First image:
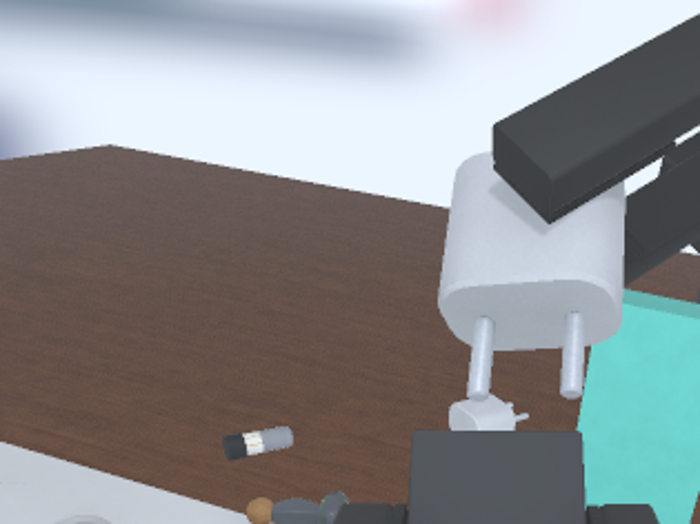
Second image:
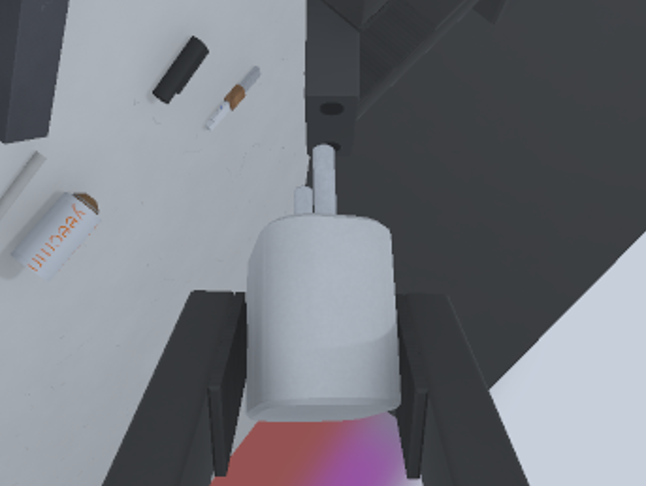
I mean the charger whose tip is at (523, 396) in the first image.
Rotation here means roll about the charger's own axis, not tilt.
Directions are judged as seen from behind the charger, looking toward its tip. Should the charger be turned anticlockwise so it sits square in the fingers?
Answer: yes
